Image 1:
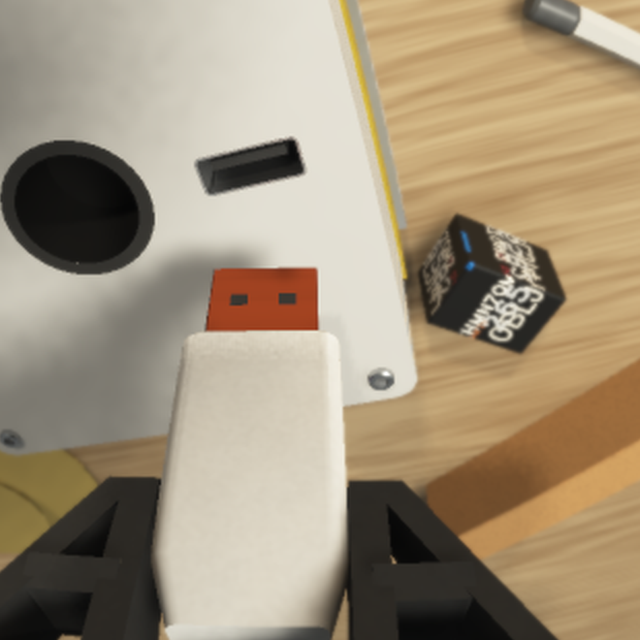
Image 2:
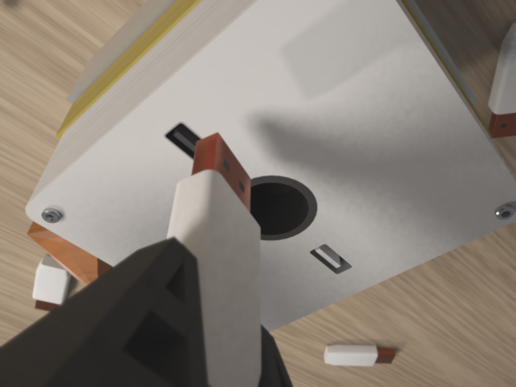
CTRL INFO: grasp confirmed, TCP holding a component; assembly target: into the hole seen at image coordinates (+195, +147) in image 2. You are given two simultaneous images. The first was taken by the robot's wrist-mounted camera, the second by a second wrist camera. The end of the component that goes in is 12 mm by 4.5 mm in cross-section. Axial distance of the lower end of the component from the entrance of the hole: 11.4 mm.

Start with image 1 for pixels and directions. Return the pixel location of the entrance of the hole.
(250, 167)

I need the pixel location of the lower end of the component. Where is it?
(266, 281)

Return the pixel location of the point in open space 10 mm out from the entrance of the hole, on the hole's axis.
(243, 212)

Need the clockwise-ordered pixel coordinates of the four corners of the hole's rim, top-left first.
(195, 161), (294, 138), (305, 172), (208, 194)

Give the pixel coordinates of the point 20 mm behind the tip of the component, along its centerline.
(258, 413)

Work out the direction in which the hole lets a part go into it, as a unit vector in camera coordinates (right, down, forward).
[-0.01, -0.70, 0.72]

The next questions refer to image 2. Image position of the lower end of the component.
(224, 160)

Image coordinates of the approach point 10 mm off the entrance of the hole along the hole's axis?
(190, 180)

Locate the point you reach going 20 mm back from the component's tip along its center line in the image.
(217, 244)

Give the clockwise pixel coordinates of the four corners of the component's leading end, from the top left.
(195, 140), (218, 130), (251, 178), (230, 186)

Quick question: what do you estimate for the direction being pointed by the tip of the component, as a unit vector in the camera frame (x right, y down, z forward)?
[0.00, -0.68, 0.74]

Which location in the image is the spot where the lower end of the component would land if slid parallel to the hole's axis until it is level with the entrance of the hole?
(227, 123)

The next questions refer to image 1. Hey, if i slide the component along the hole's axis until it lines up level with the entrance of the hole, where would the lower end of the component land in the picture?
(270, 225)

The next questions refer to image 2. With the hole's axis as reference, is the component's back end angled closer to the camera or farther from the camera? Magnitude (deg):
1° closer

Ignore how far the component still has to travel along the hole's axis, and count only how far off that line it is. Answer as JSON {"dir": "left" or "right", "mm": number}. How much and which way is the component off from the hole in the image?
{"dir": "right", "mm": 5.8}

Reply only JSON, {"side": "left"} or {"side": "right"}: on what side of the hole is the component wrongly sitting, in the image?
{"side": "right"}

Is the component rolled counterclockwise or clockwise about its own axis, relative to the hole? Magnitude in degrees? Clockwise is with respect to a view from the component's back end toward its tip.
14° clockwise

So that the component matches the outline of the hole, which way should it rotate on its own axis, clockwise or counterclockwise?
Counterclockwise

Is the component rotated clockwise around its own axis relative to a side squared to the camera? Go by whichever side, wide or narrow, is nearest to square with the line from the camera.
No

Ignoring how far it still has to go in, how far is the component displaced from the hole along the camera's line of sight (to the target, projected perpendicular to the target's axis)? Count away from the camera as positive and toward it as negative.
-7.1 mm

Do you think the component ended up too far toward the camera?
Yes

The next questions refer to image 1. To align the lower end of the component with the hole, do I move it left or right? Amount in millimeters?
3.4 mm left

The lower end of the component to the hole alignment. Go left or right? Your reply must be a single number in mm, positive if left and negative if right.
3.4
